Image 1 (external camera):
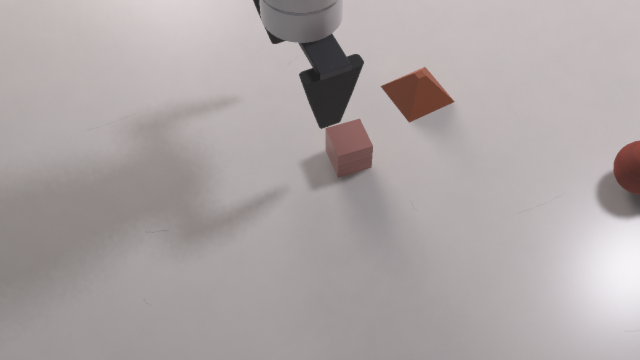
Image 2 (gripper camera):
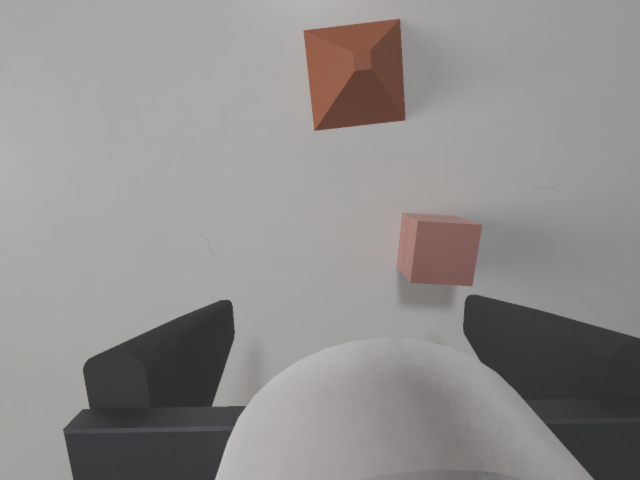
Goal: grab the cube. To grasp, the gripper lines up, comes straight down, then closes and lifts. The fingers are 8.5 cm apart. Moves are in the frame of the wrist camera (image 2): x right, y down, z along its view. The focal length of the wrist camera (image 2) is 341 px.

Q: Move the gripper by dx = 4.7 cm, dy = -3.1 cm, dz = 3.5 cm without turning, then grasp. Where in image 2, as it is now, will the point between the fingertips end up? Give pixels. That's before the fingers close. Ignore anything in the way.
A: (441, 235)

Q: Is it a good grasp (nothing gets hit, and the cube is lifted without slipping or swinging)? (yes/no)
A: yes
